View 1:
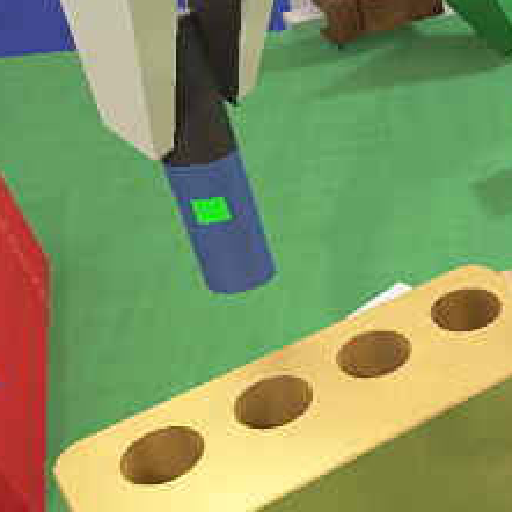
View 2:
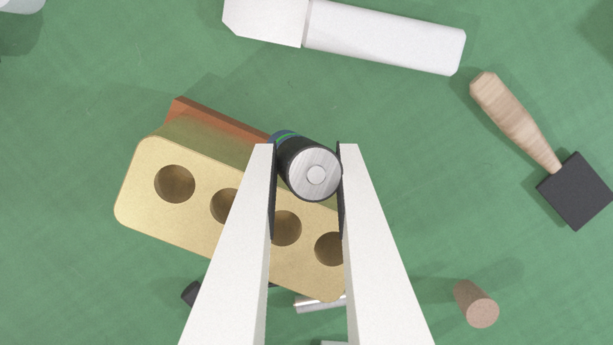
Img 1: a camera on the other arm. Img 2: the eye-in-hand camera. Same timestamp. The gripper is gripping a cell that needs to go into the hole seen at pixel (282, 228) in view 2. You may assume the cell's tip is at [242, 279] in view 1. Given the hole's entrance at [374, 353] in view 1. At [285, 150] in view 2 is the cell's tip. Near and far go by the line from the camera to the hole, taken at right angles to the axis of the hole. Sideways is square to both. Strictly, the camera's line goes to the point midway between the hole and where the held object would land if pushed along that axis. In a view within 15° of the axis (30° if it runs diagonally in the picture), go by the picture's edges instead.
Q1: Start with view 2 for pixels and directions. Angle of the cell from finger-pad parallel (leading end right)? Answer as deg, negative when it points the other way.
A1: -11
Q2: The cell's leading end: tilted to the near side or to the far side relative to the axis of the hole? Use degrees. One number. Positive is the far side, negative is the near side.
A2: +5
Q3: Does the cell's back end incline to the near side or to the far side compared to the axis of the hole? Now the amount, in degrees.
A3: 5° to the near side
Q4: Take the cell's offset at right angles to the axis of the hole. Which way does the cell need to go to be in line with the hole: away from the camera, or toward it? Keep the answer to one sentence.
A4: It needs to go away from the camera.
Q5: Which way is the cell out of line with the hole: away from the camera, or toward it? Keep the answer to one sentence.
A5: It is out of line toward the camera.
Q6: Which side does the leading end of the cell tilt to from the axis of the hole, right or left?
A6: left
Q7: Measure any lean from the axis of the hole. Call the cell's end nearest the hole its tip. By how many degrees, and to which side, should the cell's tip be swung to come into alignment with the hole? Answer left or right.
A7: 8 degrees, right
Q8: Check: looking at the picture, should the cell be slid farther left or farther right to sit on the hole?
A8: Farther left
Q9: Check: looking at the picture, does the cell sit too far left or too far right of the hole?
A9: Too far right
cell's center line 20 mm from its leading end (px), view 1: [210, 184]
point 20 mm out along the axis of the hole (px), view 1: [350, 269]
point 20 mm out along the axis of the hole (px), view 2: [283, 250]
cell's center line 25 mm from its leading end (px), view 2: [297, 159]
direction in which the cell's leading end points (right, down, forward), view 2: [-0.19, -0.17, 0.97]
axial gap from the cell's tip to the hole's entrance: 8.0 mm
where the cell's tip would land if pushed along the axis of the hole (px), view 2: [284, 145]
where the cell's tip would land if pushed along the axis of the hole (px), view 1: [254, 310]
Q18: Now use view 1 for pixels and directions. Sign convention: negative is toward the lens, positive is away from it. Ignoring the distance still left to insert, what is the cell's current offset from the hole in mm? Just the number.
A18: 26.0
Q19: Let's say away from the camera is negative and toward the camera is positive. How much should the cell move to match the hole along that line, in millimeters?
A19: +26.0 mm
